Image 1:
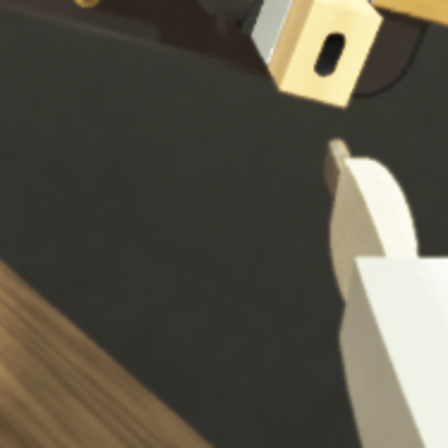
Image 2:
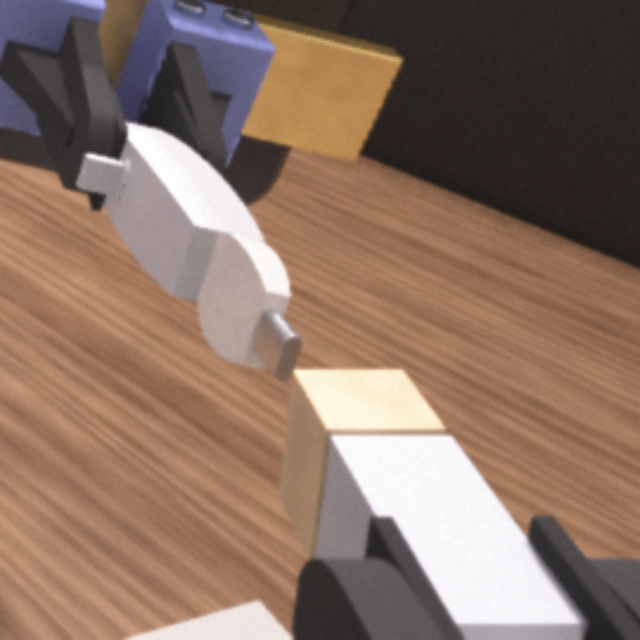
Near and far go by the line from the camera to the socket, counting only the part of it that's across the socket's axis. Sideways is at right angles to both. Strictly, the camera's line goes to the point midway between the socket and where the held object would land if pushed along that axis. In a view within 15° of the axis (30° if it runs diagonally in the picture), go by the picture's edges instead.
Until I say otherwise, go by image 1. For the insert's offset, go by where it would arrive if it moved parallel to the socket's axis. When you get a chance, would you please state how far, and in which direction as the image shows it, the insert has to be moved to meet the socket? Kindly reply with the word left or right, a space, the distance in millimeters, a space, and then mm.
right 5.1 mm
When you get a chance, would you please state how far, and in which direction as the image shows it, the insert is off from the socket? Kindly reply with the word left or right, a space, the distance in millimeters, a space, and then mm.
left 5.1 mm
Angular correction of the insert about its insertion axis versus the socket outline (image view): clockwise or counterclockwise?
clockwise
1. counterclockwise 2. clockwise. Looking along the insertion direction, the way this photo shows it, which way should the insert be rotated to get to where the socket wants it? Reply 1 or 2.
2
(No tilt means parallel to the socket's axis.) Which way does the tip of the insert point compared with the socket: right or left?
Right
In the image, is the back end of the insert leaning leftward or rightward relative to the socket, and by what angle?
Leftward, 3°
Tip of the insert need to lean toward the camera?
No
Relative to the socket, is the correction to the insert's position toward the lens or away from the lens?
Toward the lens
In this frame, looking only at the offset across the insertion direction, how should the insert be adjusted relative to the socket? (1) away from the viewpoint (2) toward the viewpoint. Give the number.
2
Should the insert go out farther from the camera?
No
